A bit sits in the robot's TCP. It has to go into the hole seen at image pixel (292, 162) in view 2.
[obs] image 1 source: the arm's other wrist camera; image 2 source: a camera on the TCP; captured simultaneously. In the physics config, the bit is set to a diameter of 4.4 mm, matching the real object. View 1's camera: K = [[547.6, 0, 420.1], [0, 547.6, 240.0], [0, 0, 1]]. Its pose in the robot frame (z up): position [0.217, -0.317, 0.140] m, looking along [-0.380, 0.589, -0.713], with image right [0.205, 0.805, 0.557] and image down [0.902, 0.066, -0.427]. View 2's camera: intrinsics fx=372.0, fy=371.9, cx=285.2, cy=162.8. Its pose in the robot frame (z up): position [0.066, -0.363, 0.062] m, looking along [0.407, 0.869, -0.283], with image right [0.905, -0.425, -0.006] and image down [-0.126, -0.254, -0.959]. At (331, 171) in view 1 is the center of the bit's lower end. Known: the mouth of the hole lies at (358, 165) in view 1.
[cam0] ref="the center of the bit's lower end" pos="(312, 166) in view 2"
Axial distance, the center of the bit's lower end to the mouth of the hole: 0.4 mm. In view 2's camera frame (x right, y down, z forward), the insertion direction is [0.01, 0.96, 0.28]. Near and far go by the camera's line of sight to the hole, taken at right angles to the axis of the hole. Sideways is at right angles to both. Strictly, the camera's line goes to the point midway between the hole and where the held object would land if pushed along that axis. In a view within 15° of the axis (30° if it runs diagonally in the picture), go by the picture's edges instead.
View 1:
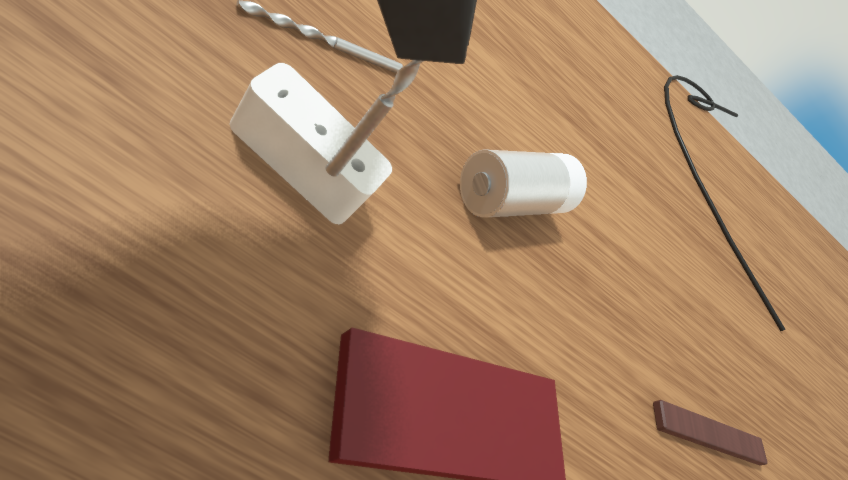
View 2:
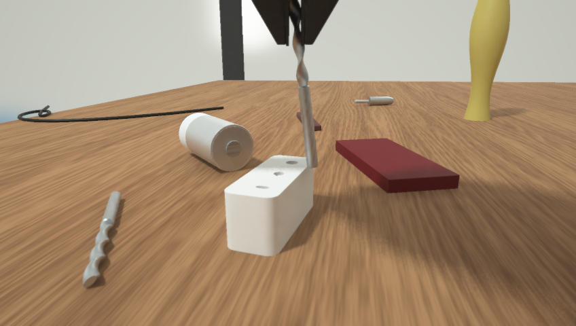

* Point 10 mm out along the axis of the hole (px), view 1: (374, 147)
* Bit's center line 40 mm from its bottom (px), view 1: (407, 72)
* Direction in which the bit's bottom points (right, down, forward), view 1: [-0.57, 0.52, 0.63]
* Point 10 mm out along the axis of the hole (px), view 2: (291, 138)
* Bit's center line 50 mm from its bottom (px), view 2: (296, 28)
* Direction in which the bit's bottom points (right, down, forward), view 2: [0.13, 0.95, 0.28]
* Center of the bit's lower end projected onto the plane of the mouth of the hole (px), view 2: (312, 167)
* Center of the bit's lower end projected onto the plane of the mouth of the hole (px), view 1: (331, 172)
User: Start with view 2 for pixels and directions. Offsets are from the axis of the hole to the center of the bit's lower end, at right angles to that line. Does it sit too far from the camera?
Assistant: No.
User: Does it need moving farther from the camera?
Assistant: Yes.
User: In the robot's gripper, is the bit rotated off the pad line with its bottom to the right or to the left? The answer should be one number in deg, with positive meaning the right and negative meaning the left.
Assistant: +7.1
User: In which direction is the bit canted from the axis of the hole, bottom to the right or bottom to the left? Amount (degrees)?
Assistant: Right, 7.1°
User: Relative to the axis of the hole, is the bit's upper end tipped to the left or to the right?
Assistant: Left
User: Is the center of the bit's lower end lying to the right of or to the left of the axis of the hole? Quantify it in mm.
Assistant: Right, 8.1 mm
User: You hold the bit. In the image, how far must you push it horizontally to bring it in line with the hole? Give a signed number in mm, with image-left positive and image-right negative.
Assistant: +8.1 mm
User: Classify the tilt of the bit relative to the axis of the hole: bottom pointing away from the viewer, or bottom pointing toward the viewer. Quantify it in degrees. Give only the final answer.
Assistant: Away, 0.5°
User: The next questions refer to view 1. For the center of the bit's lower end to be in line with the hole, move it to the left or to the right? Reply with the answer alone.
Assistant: Right
